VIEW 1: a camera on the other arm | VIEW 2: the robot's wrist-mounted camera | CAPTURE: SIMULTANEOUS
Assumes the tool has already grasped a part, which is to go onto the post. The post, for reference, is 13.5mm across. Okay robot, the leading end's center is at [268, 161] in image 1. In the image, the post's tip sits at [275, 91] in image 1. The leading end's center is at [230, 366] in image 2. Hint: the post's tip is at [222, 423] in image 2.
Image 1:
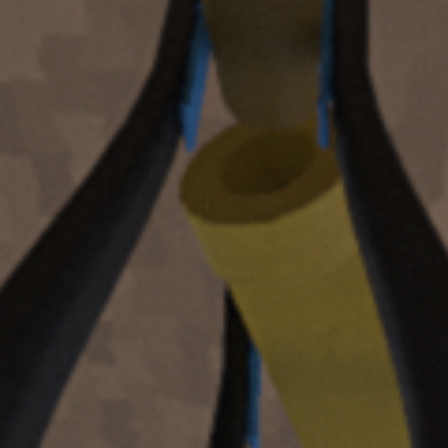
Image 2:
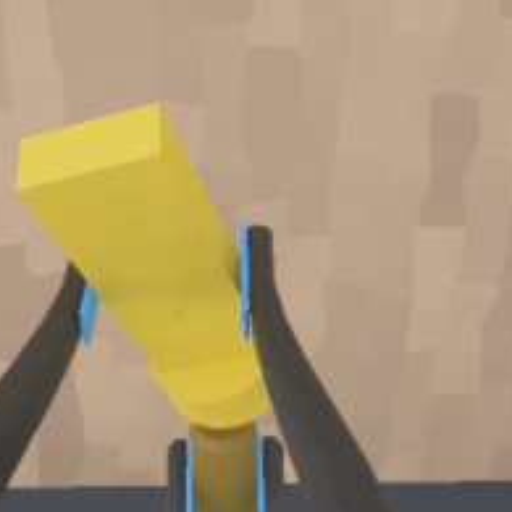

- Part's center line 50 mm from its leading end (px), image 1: [373, 417]
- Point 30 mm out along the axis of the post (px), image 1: [292, 201]
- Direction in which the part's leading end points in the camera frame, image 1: [-0.28, -0.83, -0.49]
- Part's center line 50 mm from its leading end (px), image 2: [132, 214]
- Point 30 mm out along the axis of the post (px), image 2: [215, 297]
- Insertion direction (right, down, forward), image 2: [0.03, 0.86, 0.51]
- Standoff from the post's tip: 15 mm
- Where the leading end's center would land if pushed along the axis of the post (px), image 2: [233, 428]
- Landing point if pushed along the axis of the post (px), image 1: [258, 101]

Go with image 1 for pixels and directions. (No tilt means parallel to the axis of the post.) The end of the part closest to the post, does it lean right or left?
It leans left.

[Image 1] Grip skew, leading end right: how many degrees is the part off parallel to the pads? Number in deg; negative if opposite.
-15

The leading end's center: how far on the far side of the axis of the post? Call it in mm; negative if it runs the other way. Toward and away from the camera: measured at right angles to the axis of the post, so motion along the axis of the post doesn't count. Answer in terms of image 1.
-1

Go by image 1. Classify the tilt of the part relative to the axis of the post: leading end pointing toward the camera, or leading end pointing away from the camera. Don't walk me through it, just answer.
Away

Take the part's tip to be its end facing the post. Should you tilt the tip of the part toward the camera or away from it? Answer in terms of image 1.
toward

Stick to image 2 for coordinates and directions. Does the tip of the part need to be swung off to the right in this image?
No.

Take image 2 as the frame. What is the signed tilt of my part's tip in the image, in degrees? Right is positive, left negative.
16°
